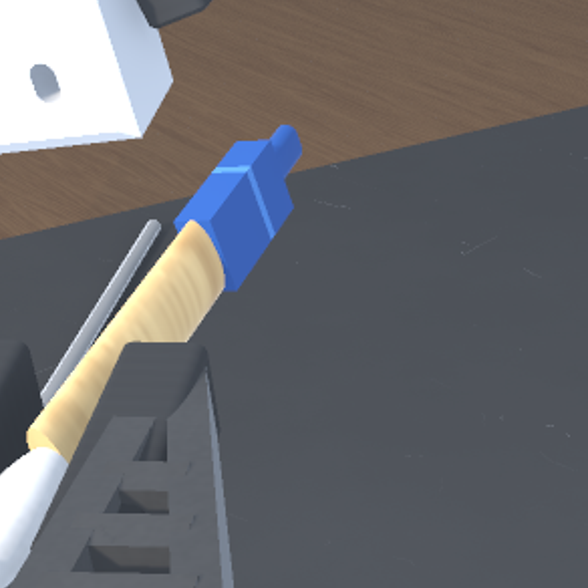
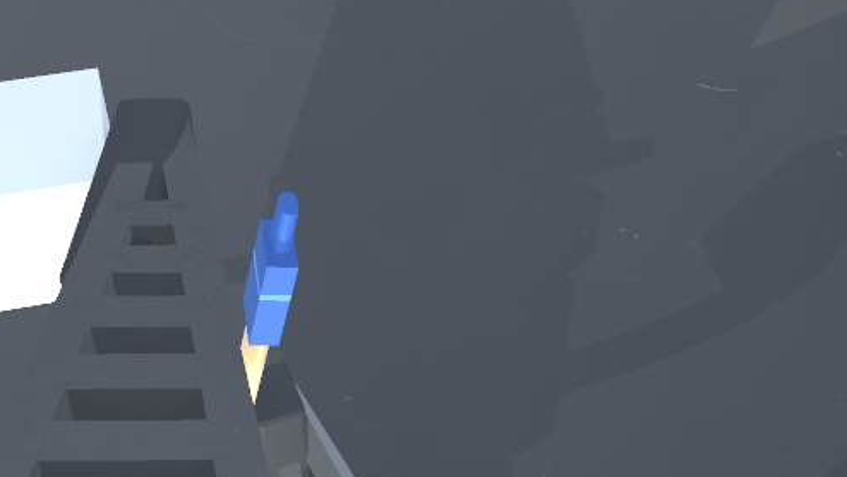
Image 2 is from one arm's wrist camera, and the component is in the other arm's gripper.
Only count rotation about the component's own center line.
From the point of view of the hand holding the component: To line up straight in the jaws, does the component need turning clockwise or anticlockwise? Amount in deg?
Clockwise, 11 degrees
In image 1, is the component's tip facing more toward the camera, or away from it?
Away
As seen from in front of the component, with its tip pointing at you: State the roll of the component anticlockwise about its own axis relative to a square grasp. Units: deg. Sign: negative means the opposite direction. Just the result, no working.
-11
